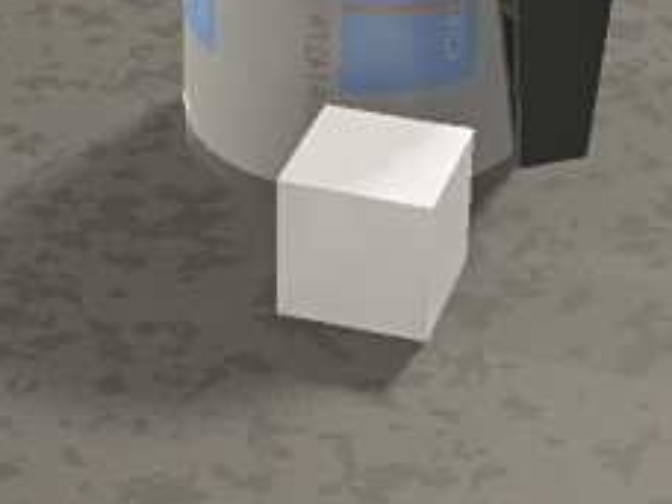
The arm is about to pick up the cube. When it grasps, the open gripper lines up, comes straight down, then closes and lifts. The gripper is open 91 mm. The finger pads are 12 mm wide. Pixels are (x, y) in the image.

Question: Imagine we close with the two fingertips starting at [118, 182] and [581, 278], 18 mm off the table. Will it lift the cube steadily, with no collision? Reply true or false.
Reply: true
